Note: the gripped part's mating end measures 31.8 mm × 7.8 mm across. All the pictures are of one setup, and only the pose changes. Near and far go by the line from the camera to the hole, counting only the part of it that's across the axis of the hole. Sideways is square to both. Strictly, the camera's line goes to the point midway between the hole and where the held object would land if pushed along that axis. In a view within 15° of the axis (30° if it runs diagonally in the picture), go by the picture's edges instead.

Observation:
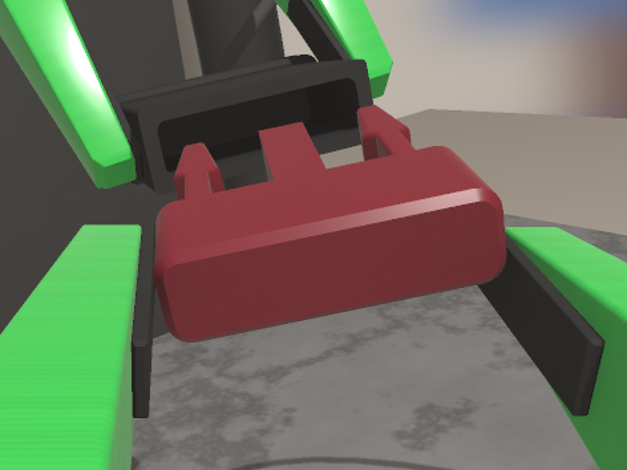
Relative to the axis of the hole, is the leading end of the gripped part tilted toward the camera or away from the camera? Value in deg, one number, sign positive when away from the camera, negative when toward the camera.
+7
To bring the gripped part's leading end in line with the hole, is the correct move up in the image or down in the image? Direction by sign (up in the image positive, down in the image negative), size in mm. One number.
+2.9
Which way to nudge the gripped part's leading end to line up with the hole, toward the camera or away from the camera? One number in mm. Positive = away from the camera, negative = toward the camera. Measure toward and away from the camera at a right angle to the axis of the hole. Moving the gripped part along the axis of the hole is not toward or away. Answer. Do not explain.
-1.4
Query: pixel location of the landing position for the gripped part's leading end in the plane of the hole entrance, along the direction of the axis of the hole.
(266, 146)
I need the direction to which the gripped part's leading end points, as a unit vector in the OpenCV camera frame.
[-0.04, -0.39, 0.92]

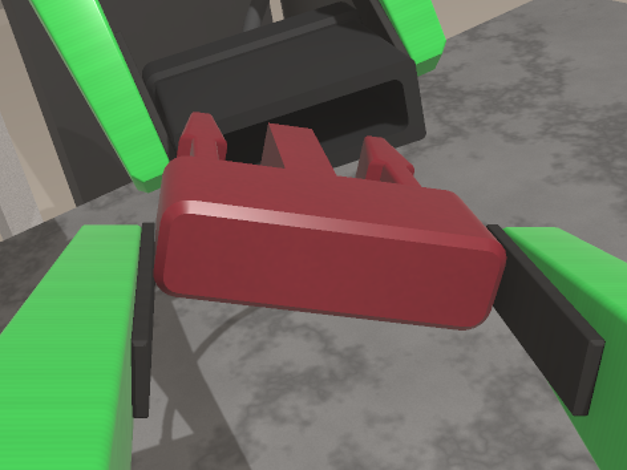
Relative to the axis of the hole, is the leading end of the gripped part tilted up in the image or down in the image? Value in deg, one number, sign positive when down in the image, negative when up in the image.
+4
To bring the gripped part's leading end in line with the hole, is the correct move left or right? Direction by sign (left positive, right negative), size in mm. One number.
-3.7
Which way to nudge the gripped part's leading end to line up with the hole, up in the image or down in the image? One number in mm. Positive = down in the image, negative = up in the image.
-0.7
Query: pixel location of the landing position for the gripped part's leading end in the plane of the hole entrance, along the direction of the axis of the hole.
(278, 142)
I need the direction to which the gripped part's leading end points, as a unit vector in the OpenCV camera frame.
[-0.04, -0.39, 0.92]

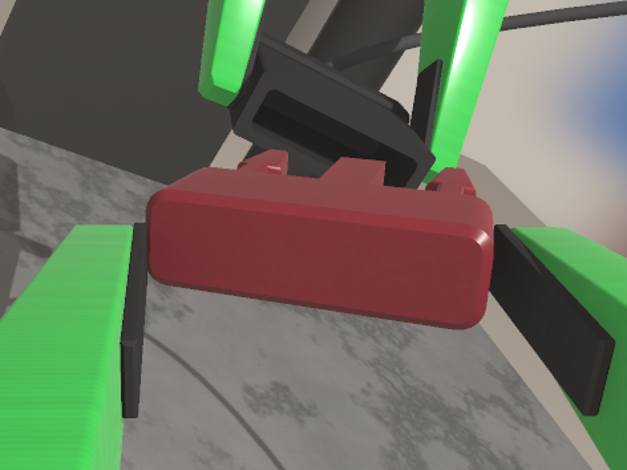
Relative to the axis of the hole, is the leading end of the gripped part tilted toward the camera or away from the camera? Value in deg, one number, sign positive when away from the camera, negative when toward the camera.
+18
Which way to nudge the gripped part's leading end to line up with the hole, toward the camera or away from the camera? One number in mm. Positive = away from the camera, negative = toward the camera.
+6.0
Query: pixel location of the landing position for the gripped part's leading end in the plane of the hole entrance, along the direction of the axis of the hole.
(324, 116)
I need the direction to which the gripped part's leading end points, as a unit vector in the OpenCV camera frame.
[0.31, -0.23, 0.92]

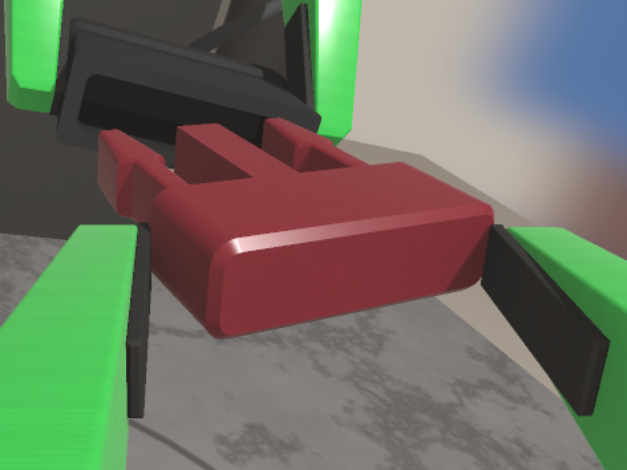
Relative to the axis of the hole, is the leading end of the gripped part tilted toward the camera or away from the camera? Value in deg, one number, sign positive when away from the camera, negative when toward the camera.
-14
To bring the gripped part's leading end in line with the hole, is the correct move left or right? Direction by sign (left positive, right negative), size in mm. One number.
-1.4
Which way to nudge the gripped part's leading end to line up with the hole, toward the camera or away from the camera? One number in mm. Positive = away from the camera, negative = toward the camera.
-1.6
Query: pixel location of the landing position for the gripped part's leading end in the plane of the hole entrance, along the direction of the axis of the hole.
(189, 142)
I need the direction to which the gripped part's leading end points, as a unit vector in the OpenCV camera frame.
[-0.46, -0.38, 0.80]

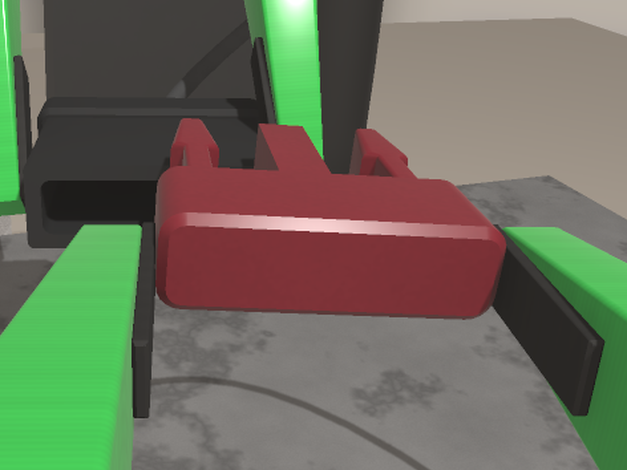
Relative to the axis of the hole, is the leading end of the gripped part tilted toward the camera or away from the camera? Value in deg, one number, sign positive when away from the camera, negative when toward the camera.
0
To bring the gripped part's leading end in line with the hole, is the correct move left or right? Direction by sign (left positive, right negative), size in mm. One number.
+19.6
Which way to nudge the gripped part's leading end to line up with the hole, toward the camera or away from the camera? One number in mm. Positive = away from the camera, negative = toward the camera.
+5.8
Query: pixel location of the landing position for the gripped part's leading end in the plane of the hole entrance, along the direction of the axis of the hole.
(276, 148)
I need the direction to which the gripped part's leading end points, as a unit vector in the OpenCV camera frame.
[-0.07, -0.39, 0.92]

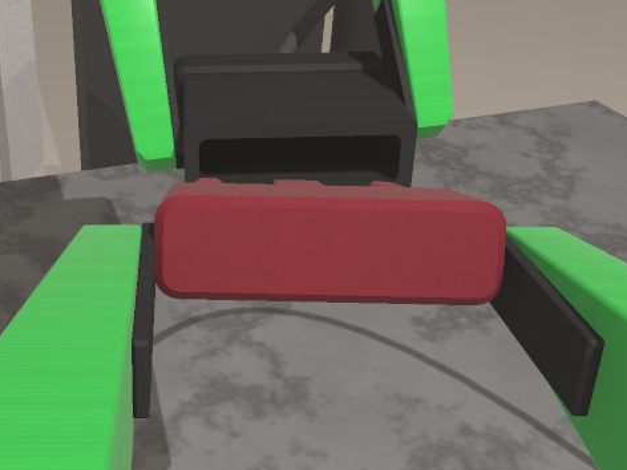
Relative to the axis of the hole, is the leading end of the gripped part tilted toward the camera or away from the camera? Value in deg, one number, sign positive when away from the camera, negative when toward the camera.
+20
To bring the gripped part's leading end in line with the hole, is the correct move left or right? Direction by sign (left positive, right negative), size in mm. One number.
-2.9
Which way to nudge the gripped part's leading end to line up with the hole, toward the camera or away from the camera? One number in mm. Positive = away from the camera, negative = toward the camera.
-0.7
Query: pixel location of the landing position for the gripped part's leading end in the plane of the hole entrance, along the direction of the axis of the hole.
(284, 170)
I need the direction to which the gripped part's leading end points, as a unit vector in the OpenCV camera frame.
[0.01, -0.14, 0.99]
